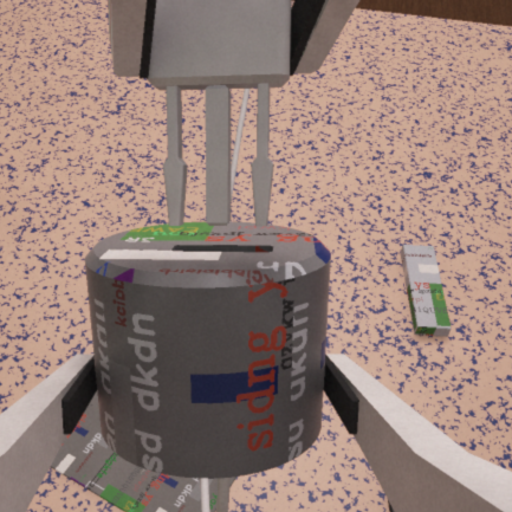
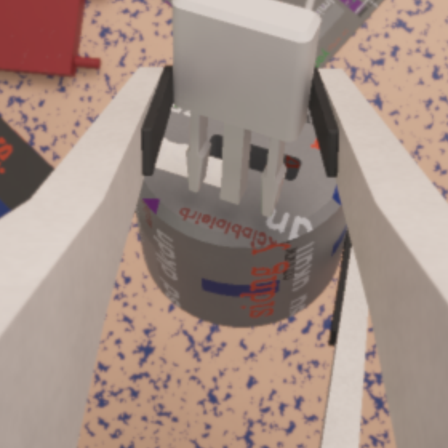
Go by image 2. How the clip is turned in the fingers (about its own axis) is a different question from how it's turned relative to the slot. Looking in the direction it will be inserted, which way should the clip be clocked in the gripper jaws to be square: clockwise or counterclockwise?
Counterclockwise
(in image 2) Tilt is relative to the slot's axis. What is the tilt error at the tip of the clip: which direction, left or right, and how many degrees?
Left, 2.3°
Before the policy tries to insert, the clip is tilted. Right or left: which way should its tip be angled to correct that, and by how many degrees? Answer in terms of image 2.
Right, 2.3 degrees
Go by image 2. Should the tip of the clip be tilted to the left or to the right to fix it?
The tip should be tilted to the right.
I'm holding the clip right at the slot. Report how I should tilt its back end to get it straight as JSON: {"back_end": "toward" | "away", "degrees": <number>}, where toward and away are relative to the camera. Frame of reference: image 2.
{"back_end": "toward", "degrees": 7.4}
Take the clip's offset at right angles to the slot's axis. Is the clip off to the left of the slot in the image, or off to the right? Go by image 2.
It's off to the left.
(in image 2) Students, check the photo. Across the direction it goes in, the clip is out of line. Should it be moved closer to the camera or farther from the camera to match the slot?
Farther
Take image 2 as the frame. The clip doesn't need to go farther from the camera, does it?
Yes, it does.
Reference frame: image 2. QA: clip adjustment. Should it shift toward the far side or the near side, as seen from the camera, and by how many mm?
Far side, 12.5 mm
